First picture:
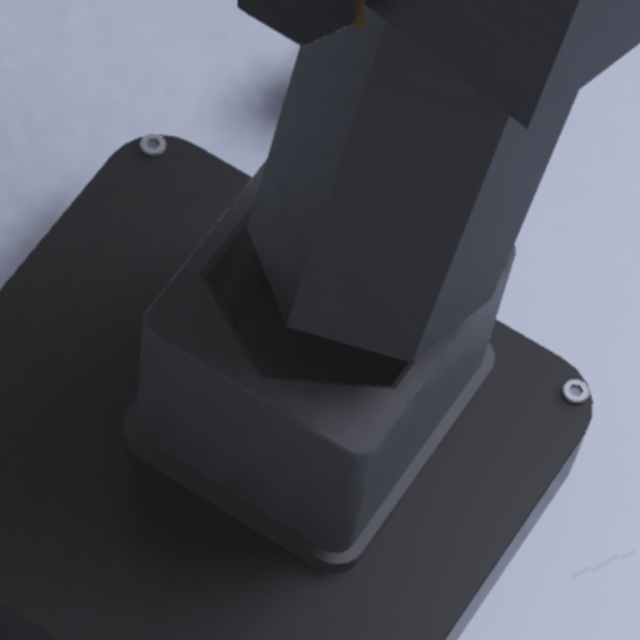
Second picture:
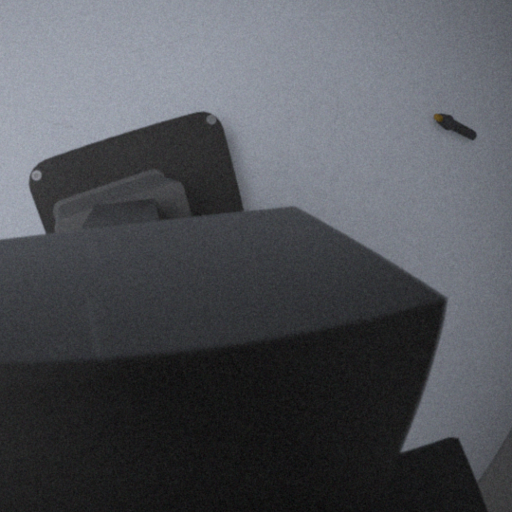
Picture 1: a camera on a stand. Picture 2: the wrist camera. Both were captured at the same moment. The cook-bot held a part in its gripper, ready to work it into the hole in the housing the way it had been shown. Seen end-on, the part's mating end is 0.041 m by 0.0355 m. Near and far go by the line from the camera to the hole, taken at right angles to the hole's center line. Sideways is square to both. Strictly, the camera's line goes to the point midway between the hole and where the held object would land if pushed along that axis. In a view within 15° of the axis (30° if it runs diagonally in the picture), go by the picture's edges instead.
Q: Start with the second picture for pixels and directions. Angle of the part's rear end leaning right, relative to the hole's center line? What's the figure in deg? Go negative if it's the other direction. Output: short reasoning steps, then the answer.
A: Tip at [130, 251]
50 mm back along its center line: [125, 321]
If it were straight, that would be at [167, 312]
The difference has a component of 40.6 px left
At about 4.43 px/mm, that's 40.6 / 4.43 = 9.2 mm
Its rear end leans asin(9.2 / 50) = 11° that way, so its tip points right
So: -11
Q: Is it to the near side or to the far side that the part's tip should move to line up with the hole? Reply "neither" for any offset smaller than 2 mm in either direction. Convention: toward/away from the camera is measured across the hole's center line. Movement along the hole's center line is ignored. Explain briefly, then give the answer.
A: The second picture: tip at [130, 251], hole at [135, 255]
The first picture: tip at [369, 263], hole at [331, 283]
Let g be the gap along the axis, d the offset away from the second picture's camera, and s the offset to the right in the second picture
s ≈ -0.7 mm
In the second picture it looks -2.1 mm out along the axis: 0.33 g + 0.94 d + 0.01 s = -2.1
In the first picture it looks 4.3 mm out along the axis: 0.53 g + 0.16 d - 0.84 s = 4.3
Solving: g = 8.6 mm, d = -5.2 mm
So: far side
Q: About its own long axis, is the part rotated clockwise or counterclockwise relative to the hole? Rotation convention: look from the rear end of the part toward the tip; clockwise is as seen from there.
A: clockwise
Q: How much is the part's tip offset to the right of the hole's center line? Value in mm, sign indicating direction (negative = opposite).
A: -0.7
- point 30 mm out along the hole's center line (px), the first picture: [351, 182]
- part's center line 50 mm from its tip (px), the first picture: [447, 43]
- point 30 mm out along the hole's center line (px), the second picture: [153, 284]
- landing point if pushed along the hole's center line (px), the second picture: [127, 245]
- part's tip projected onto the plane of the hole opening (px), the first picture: [363, 290]
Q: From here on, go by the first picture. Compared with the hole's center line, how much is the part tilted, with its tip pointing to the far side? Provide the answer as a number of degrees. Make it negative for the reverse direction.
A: -10
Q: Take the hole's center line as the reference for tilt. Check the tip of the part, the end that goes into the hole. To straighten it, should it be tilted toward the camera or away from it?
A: Away from it
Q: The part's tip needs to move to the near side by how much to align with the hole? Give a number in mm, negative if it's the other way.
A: -0.2
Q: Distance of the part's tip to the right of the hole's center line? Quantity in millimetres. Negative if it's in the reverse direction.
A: 5.3
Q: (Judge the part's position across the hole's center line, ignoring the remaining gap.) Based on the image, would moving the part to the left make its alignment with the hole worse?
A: No
